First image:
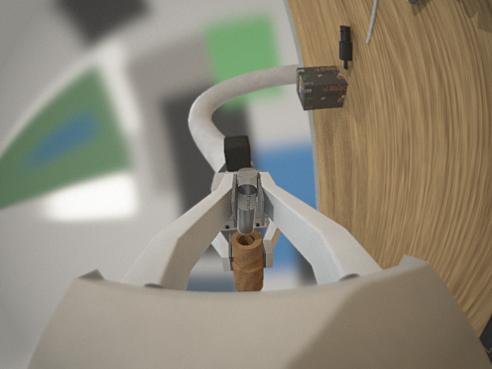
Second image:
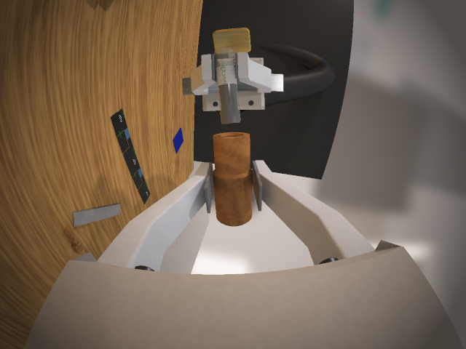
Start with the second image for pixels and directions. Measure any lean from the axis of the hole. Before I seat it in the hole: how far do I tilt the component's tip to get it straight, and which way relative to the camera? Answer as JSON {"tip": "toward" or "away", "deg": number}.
{"tip": "away", "deg": 6.3}
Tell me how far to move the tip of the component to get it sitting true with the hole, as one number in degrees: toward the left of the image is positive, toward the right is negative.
3.7°
